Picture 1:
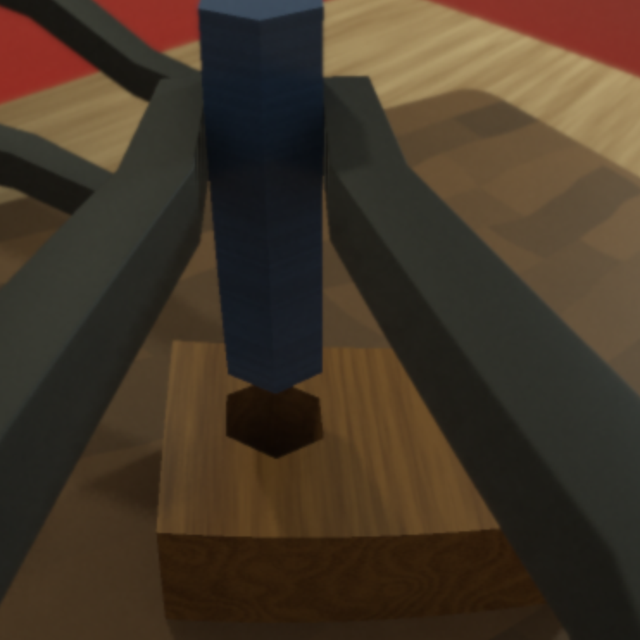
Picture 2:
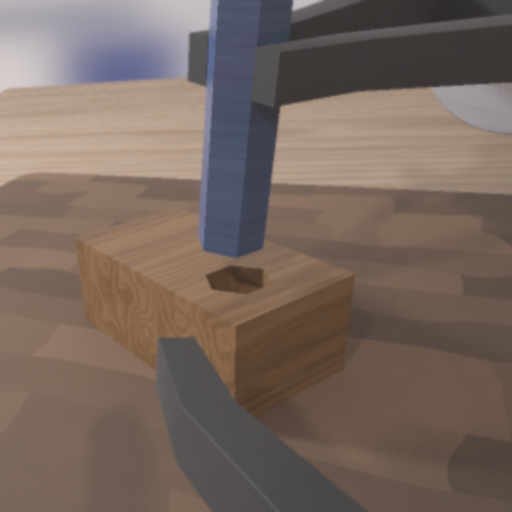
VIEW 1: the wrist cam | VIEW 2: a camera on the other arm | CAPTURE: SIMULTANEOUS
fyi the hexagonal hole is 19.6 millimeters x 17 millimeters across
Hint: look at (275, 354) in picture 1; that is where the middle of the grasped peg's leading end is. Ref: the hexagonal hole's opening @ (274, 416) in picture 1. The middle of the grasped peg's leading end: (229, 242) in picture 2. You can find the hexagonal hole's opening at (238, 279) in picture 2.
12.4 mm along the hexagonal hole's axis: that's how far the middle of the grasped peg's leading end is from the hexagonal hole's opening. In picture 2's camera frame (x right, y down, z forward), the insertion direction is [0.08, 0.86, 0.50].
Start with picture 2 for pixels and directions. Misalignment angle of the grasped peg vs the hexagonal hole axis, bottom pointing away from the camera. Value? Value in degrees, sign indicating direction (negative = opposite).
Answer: 4

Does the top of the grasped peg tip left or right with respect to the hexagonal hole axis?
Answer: Right

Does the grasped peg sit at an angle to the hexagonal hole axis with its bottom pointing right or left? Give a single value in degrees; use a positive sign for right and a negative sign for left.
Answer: -4

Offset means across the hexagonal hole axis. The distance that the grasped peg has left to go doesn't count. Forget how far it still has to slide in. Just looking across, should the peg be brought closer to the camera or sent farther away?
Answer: farther away

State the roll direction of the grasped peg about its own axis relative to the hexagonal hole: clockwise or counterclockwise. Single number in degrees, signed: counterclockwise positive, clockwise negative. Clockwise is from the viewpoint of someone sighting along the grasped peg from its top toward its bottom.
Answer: -1

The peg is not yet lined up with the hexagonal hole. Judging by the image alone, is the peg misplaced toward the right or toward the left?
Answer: Toward the left

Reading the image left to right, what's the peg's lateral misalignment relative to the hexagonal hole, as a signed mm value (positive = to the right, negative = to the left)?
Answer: -2.4 mm
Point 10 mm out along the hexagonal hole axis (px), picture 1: (277, 379)
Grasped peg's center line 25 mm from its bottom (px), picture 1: (269, 240)
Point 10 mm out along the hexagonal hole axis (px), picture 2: (238, 246)
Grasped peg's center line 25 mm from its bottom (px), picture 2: (237, 151)
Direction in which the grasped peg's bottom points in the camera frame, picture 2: [0.02, 0.82, 0.57]
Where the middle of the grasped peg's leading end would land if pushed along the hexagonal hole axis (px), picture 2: (229, 283)
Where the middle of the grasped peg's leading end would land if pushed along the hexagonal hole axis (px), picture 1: (270, 401)

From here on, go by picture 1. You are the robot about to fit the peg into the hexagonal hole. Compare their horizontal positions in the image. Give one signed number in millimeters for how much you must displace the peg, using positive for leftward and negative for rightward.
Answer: -0.9 mm

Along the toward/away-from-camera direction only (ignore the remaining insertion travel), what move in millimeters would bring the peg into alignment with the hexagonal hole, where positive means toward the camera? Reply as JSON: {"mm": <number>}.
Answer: {"mm": 3.6}

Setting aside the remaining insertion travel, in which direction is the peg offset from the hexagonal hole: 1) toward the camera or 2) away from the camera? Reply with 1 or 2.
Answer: 2
